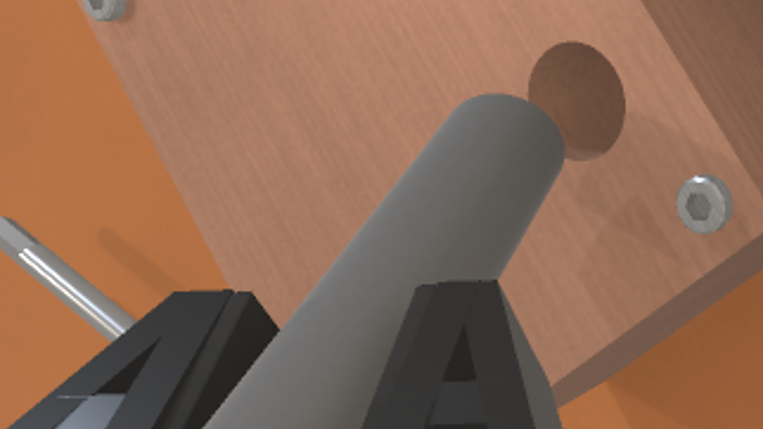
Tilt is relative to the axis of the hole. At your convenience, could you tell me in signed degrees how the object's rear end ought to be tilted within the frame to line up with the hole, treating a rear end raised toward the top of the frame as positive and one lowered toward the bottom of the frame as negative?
+24°
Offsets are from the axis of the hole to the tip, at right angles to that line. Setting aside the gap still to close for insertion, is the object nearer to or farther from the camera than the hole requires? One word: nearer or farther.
farther
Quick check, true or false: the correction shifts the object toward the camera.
True
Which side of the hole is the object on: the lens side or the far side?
the far side
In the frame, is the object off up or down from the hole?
down
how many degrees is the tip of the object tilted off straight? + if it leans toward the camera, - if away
-16°
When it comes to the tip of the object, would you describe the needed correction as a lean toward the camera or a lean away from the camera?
Toward
